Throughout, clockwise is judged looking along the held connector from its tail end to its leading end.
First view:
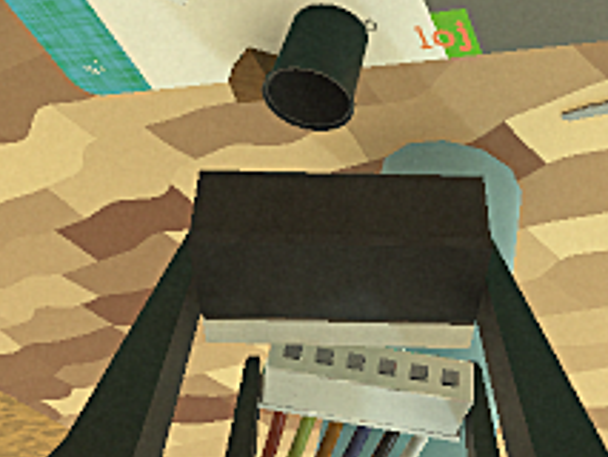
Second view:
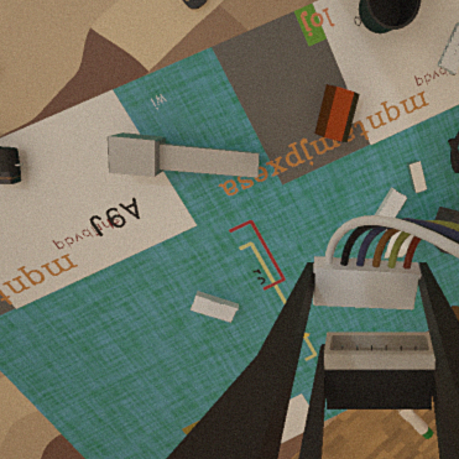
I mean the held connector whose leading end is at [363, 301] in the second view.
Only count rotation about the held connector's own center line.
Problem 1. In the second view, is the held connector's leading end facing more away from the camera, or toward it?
Away

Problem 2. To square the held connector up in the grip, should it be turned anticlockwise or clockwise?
Clockwise

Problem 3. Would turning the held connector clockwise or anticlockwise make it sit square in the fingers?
Clockwise
